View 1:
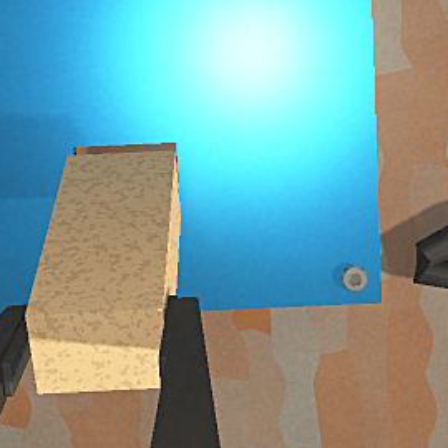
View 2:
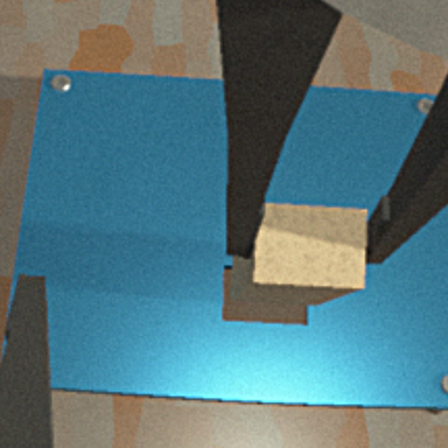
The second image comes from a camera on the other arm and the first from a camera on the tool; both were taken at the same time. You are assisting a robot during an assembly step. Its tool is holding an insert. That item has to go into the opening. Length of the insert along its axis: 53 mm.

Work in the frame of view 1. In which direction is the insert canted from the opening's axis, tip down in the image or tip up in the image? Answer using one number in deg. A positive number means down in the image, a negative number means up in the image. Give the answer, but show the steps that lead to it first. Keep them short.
Tip at [125, 186]
50 mm back along its center line: [100, 341]
If it were straight, that would be at [87, 227]
The difference has a component of 118.9 px down in the image
At about 6.47 px/mm, that's 118.9 / 6.47 = 18.4 mm
Its tail end leans asin(18.4 / 50) = 22° that way, so its tip points up in the image
Final answer: -22

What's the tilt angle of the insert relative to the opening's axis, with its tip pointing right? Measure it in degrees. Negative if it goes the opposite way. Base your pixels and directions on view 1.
-1

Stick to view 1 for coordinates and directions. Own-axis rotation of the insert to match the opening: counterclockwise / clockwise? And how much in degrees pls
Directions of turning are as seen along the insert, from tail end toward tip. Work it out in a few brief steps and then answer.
Across its tip, its midline runs from [71, 189] to [178, 184]
Matched to the opening, that would run from [71, 189] to [178, 184]
So it's rolled about 0°
Final answer: 0 degrees

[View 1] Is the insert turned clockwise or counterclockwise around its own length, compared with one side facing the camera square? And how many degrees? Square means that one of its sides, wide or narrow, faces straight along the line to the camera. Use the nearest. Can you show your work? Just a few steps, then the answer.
Across its tip, its midline runs from [71, 189] to [178, 184]
Square to the camera, that would run from [71, 178] to [177, 194]
So it's rolled about 13° counterclockwise
Final answer: Counterclockwise, 13 degrees

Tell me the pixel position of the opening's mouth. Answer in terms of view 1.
[127, 181]

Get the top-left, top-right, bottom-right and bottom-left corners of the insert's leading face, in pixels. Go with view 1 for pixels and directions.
[67, 155], [175, 150], [180, 217], [76, 222]

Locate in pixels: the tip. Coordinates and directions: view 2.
[275, 272]

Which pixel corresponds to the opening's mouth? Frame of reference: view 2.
[265, 295]

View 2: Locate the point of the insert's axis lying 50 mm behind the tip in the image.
[308, 247]

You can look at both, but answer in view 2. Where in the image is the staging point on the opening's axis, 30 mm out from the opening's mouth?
[281, 235]

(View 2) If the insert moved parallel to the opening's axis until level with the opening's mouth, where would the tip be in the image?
[269, 294]

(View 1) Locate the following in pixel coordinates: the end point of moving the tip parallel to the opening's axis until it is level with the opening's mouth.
[131, 179]

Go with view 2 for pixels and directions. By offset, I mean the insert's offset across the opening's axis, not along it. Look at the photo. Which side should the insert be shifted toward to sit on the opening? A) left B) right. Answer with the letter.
A

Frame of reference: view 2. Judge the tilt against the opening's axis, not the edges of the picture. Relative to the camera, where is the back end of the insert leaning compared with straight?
Toward the camera
